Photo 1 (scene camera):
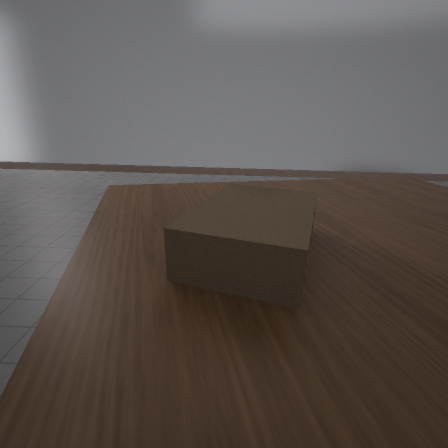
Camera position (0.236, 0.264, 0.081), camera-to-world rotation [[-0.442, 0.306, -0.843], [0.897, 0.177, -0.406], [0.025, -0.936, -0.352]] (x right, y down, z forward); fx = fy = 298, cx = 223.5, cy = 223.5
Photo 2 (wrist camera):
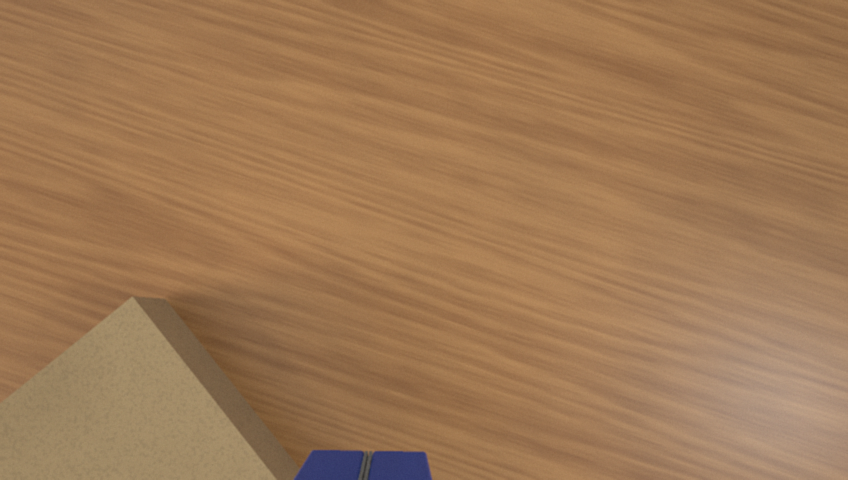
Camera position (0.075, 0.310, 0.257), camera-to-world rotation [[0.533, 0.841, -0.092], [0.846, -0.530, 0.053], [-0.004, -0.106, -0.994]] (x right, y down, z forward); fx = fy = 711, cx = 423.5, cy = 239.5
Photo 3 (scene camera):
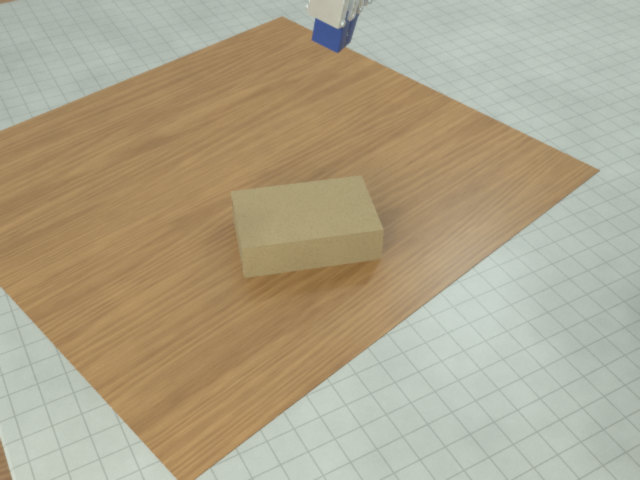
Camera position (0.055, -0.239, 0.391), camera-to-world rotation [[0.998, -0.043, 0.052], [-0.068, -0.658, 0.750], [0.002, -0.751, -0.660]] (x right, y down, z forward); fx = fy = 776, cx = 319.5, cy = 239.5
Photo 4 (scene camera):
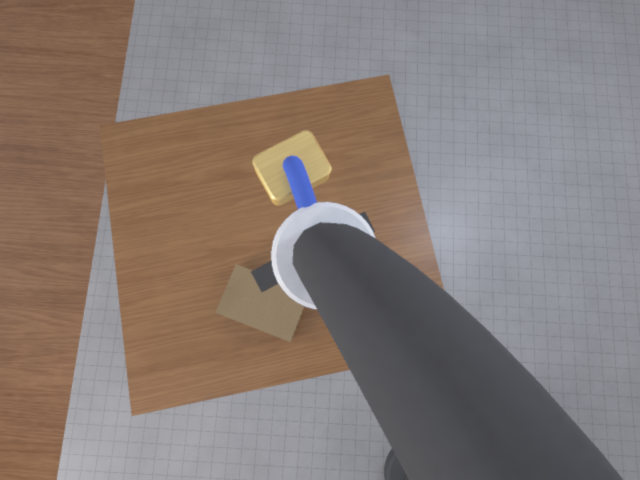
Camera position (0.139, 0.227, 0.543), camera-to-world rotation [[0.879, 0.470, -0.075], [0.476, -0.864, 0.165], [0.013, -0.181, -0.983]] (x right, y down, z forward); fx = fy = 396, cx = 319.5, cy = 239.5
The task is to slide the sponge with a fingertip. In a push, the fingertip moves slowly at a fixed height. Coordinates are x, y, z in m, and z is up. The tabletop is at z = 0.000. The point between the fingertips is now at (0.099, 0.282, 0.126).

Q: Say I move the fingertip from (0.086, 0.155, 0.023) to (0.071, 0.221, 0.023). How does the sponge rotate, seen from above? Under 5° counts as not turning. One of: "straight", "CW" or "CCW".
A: straight
